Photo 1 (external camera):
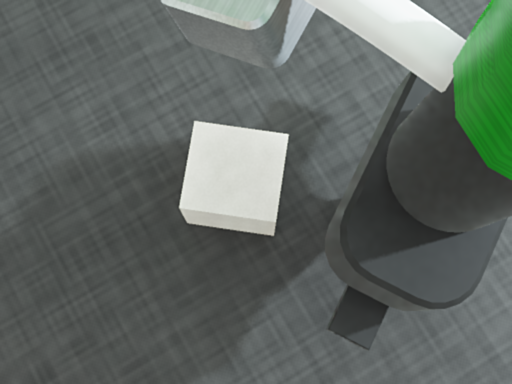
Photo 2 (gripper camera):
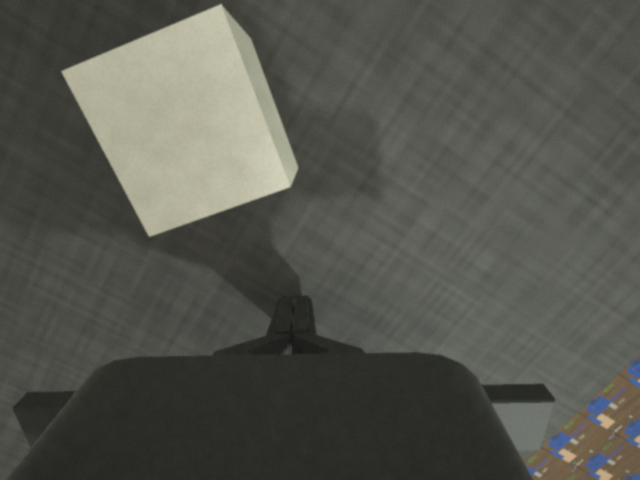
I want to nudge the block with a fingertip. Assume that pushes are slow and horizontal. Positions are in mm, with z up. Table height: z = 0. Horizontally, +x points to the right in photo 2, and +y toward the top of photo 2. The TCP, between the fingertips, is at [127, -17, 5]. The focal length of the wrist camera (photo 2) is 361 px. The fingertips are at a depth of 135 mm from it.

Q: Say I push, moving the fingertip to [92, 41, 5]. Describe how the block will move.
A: It slides, and turns clockwise by about 25° (seen from above).

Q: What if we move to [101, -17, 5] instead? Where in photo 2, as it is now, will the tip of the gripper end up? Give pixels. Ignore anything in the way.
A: [225, 317]

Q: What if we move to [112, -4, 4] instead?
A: [252, 283]
